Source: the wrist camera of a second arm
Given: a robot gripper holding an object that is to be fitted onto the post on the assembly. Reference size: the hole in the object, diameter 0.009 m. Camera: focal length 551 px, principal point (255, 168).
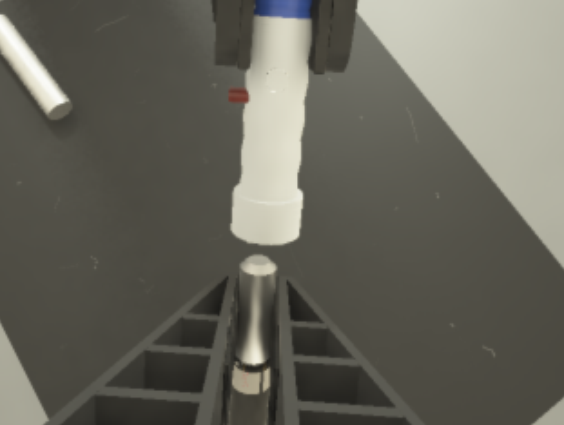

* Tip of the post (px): (258, 260)
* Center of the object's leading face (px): (265, 231)
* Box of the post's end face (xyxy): [247, 255, 270, 265]
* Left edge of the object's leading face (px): (231, 228)
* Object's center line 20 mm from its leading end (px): (271, 144)
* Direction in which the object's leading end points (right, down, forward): [-0.07, 0.95, 0.29]
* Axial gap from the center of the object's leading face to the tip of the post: 6.7 mm
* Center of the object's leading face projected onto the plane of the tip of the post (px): (263, 258)
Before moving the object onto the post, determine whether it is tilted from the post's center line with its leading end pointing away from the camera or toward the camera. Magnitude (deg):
0°
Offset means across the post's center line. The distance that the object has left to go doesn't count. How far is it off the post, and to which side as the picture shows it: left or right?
1.0 mm to the right
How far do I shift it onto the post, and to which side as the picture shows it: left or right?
1.0 mm to the left
